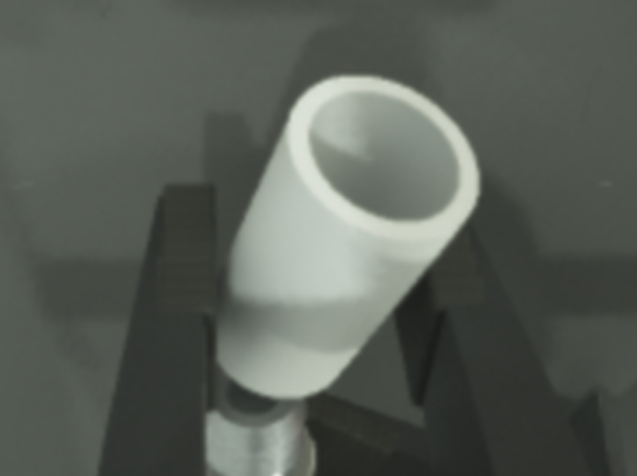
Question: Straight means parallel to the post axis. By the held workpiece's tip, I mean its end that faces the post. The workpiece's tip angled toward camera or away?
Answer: away
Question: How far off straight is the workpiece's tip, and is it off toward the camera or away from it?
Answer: 16°, away from the camera
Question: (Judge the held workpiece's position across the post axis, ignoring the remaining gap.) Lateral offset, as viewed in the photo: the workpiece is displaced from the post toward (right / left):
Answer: Right
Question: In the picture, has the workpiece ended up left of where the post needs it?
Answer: No
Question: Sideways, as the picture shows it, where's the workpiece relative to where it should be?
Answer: Too far right
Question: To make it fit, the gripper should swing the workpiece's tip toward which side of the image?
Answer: Right
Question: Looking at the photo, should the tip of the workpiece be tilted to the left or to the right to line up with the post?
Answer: To the right.
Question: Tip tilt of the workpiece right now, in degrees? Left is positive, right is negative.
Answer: +14°
